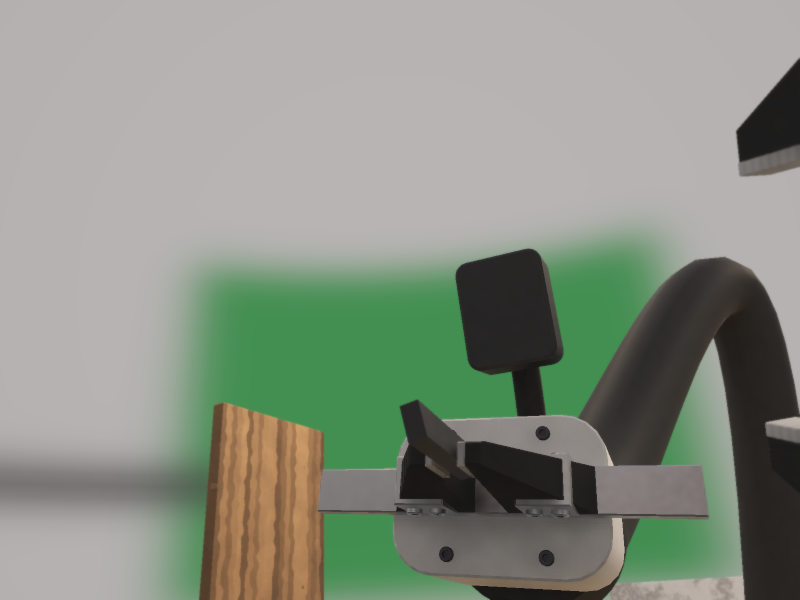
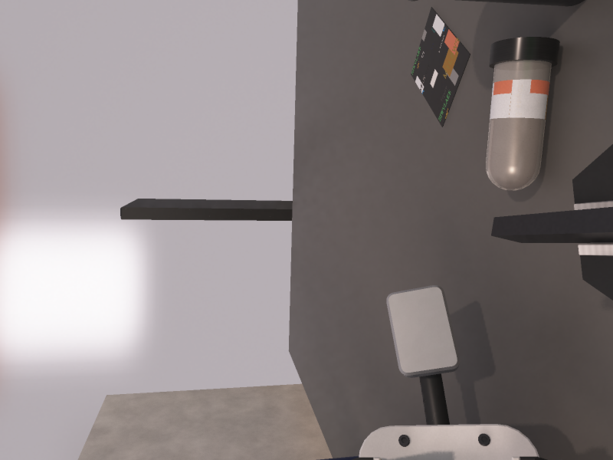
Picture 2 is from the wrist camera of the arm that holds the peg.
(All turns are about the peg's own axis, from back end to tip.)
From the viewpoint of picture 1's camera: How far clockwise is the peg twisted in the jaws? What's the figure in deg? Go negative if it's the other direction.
-17.6
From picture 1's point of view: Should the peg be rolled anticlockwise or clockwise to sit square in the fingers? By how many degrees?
17.6° clockwise
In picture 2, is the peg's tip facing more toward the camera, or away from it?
away
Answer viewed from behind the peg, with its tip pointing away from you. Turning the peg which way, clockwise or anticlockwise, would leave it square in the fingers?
anticlockwise
